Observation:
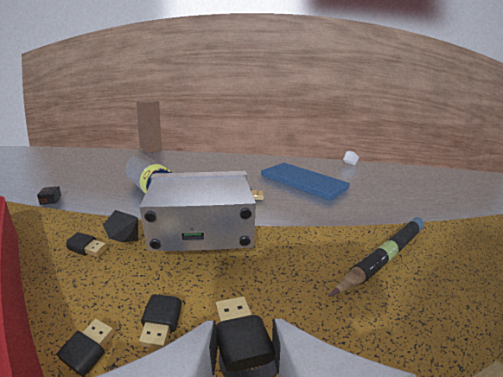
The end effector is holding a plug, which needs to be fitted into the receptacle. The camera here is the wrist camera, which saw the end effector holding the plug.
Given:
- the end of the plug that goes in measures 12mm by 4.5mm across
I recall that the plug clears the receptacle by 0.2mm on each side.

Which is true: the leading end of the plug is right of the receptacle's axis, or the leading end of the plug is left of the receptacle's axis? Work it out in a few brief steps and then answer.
Tip at [230, 302], receptacle at [192, 236]
Gap along the axis ≈ 47.7 mm
Pushed straight in, it lands at [221, 237]
Its miss has a component of 28.9 px right
Scale that way ≈ 1.8 px/mm
Offset = 28.9 / 1.8 = 16.1 mm
So: Right
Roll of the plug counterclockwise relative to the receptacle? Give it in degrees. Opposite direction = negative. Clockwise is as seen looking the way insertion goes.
2
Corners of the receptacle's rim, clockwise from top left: [181, 233], [203, 232], [204, 239], [182, 240]
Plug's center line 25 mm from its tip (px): [247, 351]
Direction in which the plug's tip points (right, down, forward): [-0.27, -0.32, 0.91]
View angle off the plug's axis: 50 degrees
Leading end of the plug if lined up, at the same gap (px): [190, 301]
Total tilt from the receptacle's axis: 8 degrees
